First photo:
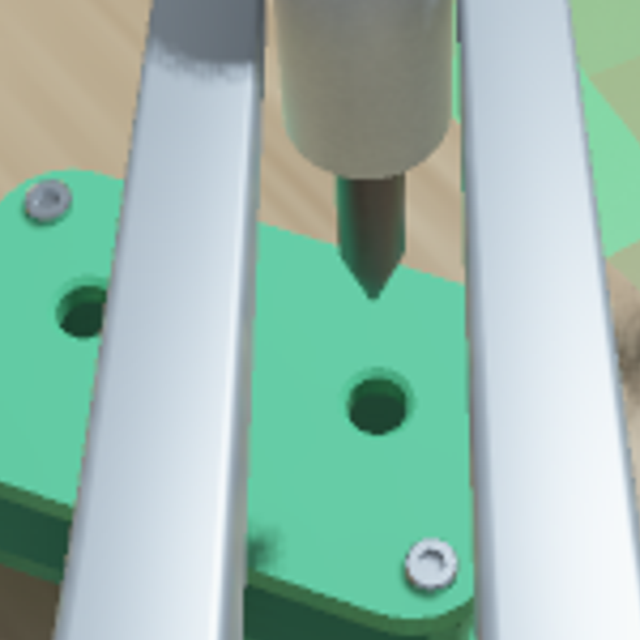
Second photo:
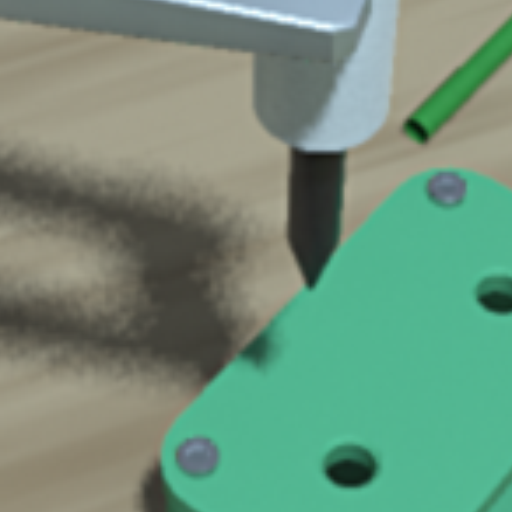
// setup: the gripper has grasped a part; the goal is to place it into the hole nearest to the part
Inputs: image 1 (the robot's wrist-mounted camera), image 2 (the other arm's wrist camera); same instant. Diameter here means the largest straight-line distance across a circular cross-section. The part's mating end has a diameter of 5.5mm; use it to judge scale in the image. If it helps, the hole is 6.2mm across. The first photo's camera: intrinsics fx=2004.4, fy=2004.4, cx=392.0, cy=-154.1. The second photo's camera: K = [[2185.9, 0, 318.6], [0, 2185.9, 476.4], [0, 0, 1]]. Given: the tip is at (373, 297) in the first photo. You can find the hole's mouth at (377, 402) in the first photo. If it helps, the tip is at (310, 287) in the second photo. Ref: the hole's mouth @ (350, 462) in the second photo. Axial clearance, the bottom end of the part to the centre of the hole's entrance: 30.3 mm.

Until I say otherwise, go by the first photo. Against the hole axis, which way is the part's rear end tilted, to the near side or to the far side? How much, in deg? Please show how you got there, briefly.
Tip at (373, 297)
30 mm back along its center line: (366, 92)
If it were straight, that would be at (366, 92)
The difference has a component of 0.0 px to the near side
At about 10.99 px/mm, that's 0.0 / 10.99 = 0.0 mm
Its rear end leans asin(0.0 / 30) = 0° that way
Answer: 0°

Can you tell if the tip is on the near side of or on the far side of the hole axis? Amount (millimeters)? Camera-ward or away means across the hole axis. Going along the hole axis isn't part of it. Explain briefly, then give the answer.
The first photo: tip at (373, 297), hole at (377, 402)
The second photo: tip at (310, 287), hole at (350, 462)
Let g be the gap along the axis, d the offset away from the first photo's camera, and s the offset to the right in the first photo
s ≈ 0.0 mm
In the first photo it looks 8.7 mm out along the axis: 0.46 g + 0.89 d = 8.7
In the second photo it looks 17.8 mm out along the axis: 0.56 g - 0.14 d - 0.82 s = 17.8
Solving: g = 30.3 mm, d = -5.9 mm
Answer: near side, 5.9 mm

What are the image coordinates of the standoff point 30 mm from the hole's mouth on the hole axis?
(371, 241)

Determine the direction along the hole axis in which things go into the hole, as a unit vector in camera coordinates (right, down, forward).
[0.01, 0.68, 0.74]

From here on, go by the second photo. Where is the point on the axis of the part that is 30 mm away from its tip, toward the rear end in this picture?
(321, 85)

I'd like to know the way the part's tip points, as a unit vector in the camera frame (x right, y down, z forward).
[-0.04, 0.55, 0.83]

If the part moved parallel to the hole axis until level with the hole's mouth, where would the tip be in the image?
(302, 450)

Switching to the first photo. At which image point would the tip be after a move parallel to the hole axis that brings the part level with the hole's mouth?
(378, 457)

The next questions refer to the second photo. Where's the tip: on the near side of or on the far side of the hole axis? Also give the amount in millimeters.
far side, 1.1 mm
